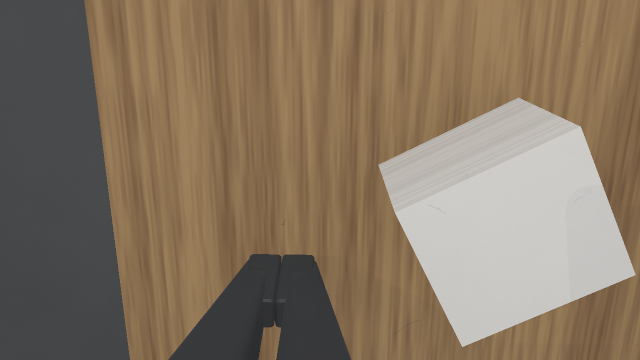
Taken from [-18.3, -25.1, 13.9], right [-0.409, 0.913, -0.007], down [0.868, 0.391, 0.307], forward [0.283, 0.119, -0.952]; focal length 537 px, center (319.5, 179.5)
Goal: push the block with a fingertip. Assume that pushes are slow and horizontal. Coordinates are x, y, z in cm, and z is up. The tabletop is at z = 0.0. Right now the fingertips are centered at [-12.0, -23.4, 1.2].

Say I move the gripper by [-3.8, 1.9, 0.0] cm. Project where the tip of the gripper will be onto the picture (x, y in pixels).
[415, 168]

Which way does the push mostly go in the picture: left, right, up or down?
right

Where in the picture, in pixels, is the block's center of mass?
[492, 213]

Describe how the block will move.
It slides, and turns clockwise by about 35° (seen from above).
